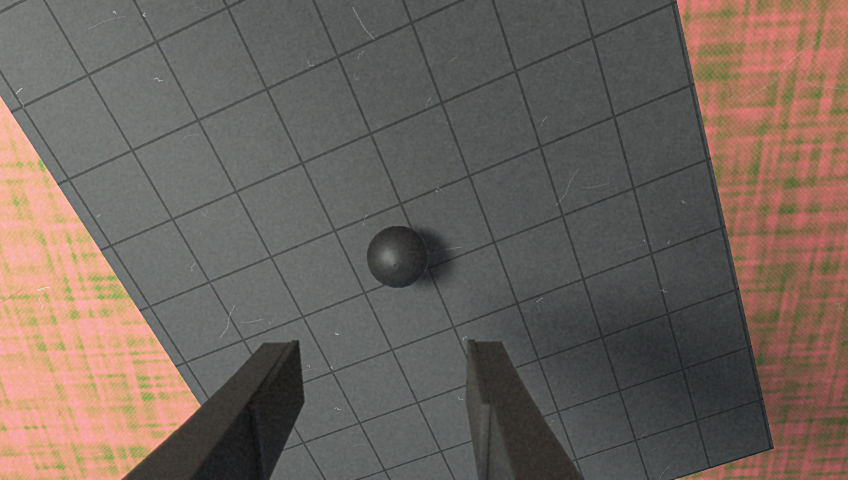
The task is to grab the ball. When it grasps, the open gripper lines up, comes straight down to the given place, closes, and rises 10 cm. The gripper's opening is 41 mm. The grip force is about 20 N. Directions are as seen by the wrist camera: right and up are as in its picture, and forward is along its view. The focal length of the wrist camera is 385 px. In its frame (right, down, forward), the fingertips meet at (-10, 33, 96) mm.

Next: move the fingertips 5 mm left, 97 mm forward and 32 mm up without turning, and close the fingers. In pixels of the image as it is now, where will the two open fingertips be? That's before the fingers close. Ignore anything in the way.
(353, 241) and (435, 241)

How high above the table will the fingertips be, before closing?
16 mm

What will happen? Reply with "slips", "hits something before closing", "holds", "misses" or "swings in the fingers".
holds

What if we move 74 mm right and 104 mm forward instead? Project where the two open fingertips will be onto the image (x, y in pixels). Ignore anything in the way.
(506, 302) and (585, 302)

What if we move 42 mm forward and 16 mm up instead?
(339, 286) and (453, 286)

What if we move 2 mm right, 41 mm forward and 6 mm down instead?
(342, 349) and (458, 348)
